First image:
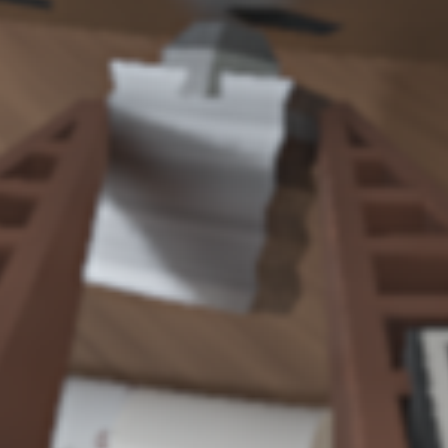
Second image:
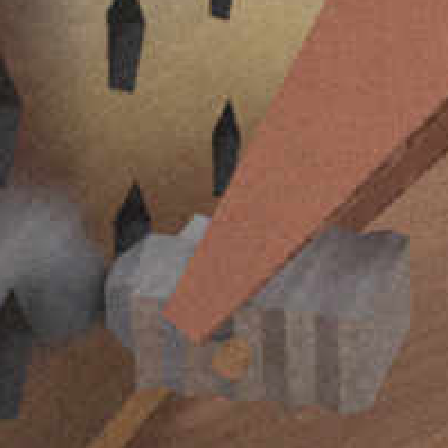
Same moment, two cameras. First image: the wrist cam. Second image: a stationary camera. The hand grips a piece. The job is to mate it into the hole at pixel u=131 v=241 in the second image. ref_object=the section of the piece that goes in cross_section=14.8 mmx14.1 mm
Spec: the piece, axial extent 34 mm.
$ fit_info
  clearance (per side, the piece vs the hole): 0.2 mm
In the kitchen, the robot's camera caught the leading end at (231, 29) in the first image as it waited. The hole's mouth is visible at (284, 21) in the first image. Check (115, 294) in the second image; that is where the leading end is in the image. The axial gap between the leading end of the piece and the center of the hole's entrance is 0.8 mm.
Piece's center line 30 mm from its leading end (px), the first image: (190, 264)
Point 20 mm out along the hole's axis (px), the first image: (257, 185)
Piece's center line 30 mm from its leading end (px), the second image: (355, 317)
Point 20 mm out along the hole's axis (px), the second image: (285, 254)
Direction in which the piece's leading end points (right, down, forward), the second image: [-0.93, -0.07, 0.35]
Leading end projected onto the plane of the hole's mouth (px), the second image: (109, 294)
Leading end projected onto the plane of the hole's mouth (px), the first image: (232, 23)

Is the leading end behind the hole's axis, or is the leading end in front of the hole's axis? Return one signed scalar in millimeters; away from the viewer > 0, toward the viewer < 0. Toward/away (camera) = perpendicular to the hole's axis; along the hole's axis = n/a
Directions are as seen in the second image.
-6.7

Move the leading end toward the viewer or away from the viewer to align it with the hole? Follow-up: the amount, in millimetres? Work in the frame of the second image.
Away, 6.7 mm

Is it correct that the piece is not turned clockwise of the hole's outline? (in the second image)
Yes

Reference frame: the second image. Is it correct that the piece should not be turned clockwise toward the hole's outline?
No

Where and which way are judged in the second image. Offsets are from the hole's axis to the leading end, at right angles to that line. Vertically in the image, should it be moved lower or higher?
Higher

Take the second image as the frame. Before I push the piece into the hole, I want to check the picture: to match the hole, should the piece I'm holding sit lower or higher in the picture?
higher
